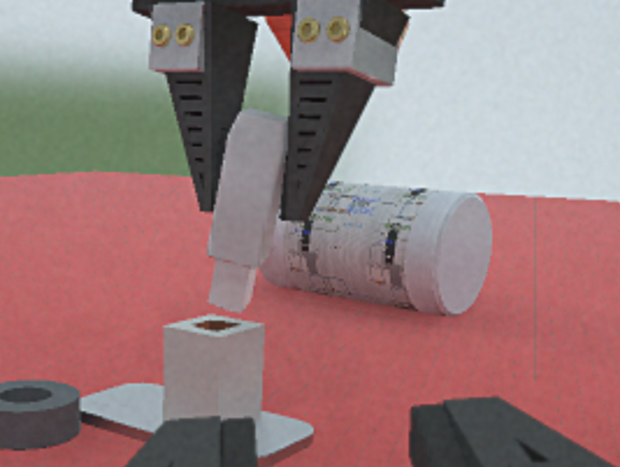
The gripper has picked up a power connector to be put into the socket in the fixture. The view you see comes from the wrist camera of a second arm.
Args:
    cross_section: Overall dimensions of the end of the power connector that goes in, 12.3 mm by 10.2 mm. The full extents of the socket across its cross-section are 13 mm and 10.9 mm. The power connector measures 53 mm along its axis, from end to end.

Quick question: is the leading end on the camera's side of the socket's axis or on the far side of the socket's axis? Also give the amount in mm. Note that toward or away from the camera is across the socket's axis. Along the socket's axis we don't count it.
Unclear from this view: somewhere between 14 mm to the camera's side and 1 mm to the camera's side. I'd look again from closer, or from another side.

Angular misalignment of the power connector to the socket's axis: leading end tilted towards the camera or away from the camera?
Away

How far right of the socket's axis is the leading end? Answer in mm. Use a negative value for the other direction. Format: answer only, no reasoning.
+4

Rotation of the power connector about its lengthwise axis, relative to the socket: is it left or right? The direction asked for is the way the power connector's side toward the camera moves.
Right

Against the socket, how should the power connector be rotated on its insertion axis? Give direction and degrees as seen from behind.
Clockwise 23°
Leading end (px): [228, 303]
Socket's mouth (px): [215, 325]
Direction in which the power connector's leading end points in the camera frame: [-0.20, 0.89, 0.41]
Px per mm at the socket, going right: 3.4
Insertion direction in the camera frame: [-0.04, 0.96, 0.29]
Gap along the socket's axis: 8 mm
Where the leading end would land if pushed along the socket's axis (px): [227, 330]
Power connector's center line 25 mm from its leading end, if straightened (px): [231, 214]
